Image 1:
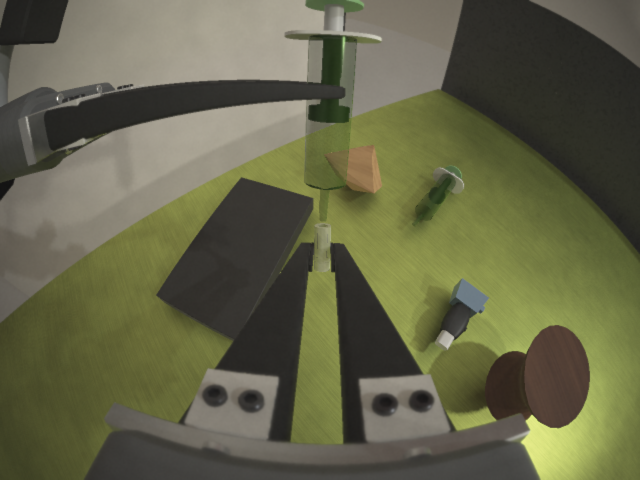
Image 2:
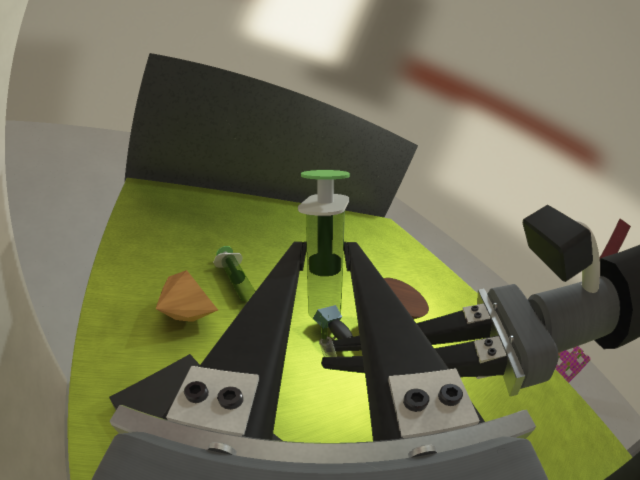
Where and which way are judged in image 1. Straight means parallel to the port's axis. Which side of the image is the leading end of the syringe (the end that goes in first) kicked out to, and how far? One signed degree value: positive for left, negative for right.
2°
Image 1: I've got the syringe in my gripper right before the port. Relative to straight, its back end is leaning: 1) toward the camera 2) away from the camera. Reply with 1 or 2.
1
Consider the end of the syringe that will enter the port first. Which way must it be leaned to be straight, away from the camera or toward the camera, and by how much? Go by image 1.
Toward the camera, 14°
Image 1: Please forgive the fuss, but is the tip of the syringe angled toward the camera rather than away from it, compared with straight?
No
